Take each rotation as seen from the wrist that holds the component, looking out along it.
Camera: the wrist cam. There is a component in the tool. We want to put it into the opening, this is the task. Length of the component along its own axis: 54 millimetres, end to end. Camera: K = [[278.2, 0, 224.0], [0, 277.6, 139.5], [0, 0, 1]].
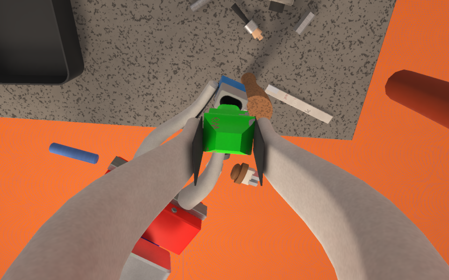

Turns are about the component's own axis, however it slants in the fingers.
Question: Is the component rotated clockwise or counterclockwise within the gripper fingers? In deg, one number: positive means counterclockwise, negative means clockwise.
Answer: -5
